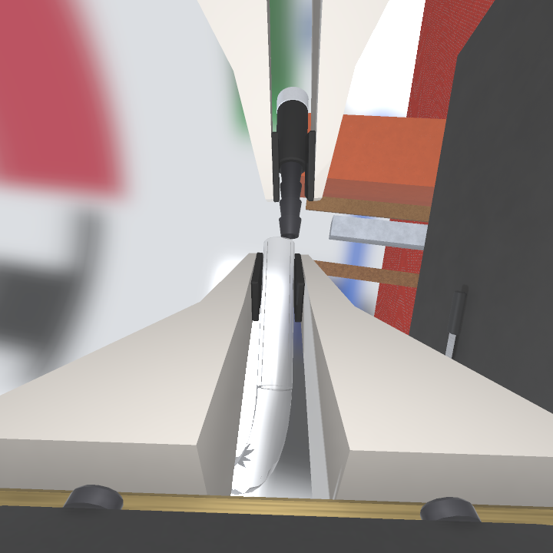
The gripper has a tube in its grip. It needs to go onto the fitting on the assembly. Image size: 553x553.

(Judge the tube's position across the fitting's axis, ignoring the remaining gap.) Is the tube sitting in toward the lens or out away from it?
out
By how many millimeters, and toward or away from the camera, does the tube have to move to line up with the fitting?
2.9 mm toward the camera.
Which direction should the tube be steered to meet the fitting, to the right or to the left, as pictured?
It should be steered to the right.
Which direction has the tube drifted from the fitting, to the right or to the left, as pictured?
It has drifted to the left.
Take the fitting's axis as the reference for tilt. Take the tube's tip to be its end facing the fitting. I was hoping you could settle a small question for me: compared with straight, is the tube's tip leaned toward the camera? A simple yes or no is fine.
No
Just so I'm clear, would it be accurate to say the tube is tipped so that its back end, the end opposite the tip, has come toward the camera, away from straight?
Yes
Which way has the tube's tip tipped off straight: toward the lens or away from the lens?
Away from the lens, by 6°.
